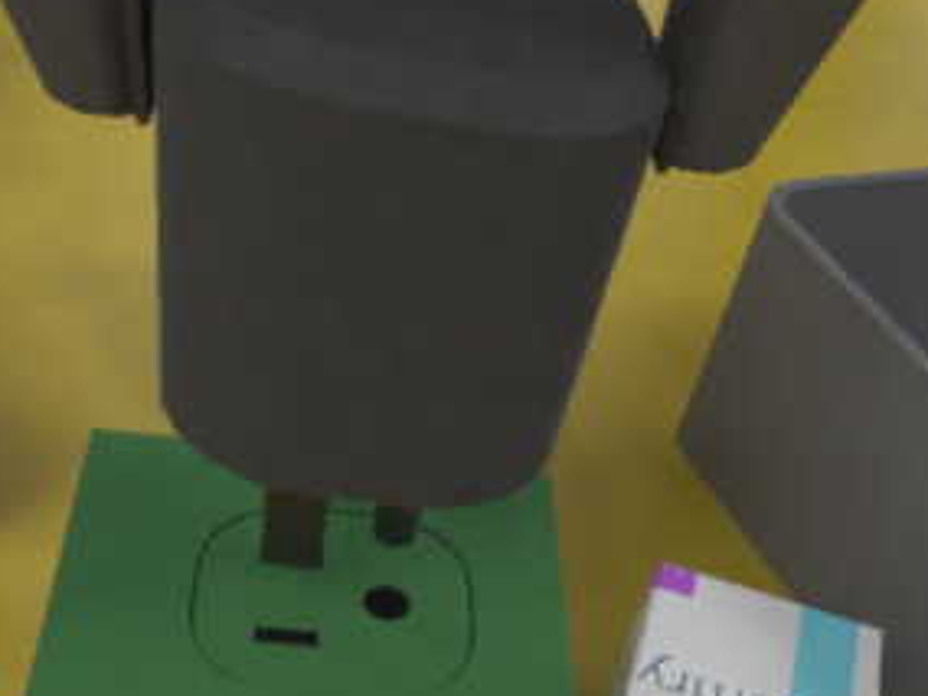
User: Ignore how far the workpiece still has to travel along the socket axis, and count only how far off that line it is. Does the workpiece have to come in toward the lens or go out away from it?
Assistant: in
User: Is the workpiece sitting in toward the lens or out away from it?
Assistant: out
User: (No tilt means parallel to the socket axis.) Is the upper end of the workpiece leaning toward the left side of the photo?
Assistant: No
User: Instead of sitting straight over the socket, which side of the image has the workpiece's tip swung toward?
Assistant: Left
